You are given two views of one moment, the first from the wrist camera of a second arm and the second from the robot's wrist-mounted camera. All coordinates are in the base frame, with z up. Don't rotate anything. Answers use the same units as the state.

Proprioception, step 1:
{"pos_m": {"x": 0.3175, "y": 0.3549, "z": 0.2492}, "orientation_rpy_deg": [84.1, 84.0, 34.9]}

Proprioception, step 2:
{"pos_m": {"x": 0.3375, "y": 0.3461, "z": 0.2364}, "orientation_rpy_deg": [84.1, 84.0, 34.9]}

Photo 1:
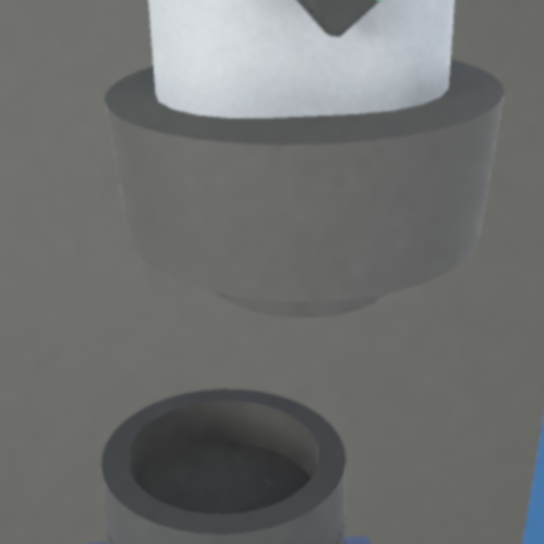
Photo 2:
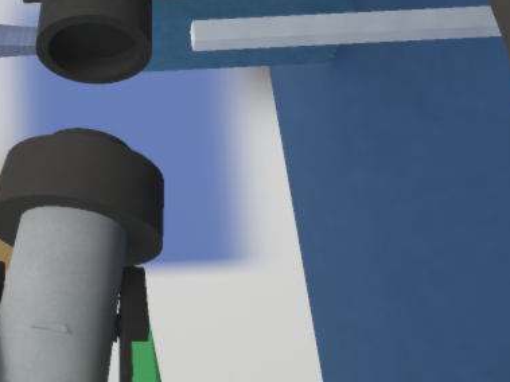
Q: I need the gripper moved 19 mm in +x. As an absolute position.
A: {"x": 0.3565, "y": 0.3461, "z": 0.2364}
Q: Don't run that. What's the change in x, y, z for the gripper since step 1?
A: {"x": 0.0200, "y": -0.0088, "z": -0.0128}
